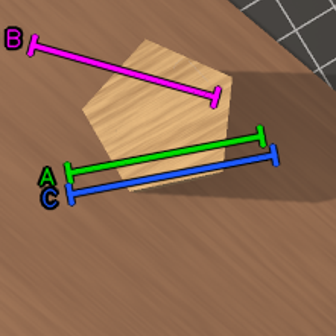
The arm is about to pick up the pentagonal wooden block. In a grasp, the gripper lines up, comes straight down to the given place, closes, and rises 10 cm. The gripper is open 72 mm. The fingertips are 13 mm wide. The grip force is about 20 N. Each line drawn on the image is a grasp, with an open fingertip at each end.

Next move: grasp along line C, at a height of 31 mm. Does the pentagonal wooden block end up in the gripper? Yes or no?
Yes
